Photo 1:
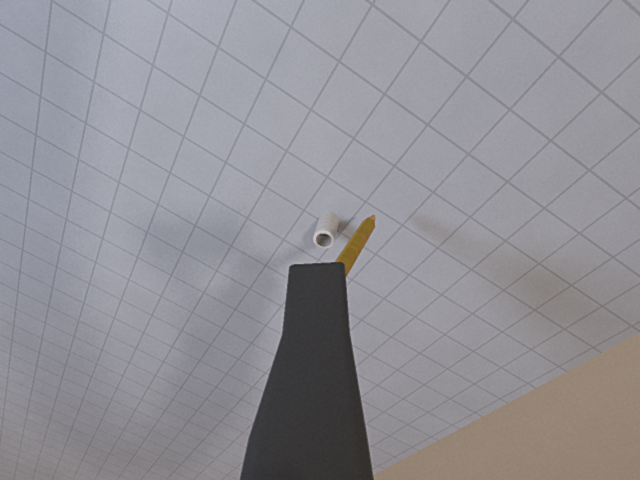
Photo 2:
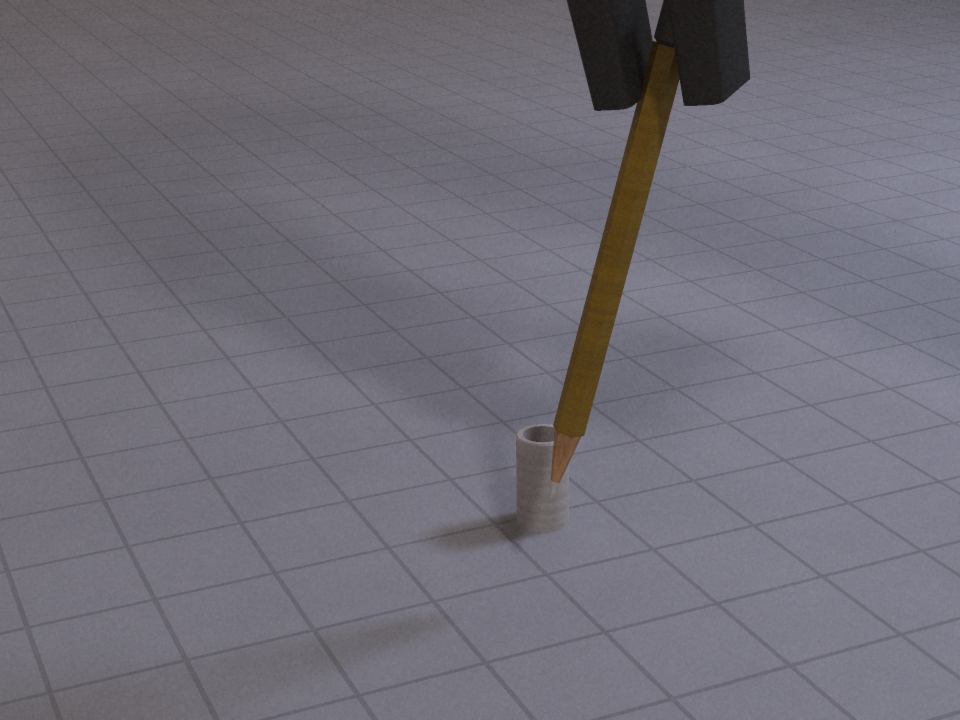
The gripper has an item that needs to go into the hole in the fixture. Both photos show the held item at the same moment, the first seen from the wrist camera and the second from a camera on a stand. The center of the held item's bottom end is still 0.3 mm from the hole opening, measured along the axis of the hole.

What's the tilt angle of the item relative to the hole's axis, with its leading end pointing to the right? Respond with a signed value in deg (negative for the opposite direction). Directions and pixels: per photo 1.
12

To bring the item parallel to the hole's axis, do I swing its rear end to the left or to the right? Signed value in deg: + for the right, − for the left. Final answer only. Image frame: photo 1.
12

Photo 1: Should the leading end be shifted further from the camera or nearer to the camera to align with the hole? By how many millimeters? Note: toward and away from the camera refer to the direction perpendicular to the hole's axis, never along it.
25.7 mm further

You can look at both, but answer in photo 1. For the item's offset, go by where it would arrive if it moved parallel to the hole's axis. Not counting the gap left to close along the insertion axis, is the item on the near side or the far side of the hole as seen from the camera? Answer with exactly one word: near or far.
near

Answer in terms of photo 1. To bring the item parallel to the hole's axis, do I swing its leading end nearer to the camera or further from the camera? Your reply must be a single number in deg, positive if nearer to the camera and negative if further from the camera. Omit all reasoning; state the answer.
9

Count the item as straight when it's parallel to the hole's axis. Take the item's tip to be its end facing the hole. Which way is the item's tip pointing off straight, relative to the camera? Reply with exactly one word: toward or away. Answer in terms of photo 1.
away

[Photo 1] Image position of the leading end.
x=375, y=214

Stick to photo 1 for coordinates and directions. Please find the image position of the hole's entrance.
x=323, y=240

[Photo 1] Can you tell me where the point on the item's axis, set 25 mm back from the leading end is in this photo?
x=366, y=228

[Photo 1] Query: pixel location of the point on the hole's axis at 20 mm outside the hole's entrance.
x=319, y=257

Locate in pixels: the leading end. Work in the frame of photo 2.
x=551, y=497

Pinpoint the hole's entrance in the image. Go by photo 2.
x=542, y=434

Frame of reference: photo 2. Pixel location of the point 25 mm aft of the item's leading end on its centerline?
x=575, y=404

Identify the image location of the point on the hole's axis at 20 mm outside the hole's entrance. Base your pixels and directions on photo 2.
x=542, y=365

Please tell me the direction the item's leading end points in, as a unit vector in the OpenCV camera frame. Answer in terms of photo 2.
[-0.22, 0.93, 0.30]

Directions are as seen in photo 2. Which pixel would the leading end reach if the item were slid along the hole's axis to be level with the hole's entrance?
x=551, y=498

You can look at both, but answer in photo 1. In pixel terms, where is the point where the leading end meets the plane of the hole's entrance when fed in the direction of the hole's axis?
x=375, y=214

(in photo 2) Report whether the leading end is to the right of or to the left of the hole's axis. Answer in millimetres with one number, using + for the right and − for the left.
2.2

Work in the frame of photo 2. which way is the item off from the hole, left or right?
right
